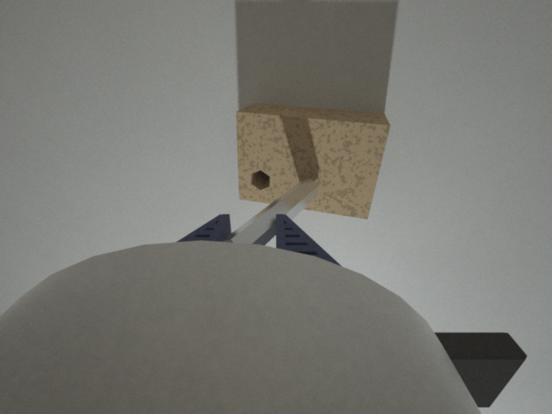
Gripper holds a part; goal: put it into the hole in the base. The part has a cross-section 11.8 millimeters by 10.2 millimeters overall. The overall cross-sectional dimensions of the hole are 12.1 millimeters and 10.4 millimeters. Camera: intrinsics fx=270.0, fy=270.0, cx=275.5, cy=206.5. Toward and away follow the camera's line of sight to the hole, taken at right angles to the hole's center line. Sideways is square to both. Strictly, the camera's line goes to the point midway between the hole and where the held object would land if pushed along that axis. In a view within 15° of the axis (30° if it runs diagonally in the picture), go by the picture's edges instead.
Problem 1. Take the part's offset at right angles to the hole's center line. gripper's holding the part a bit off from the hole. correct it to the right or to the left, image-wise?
to the left
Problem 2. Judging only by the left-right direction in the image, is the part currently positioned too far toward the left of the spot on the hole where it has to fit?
No
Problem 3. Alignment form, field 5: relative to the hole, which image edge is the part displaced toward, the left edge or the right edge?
Right edge
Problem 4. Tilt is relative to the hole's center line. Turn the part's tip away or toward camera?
away
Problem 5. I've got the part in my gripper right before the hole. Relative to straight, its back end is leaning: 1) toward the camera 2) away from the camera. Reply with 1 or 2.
2
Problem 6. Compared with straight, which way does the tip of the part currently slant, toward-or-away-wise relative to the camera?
Toward the camera
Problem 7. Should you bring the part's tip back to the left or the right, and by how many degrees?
The left, 16°
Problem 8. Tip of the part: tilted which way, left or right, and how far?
16° to the right
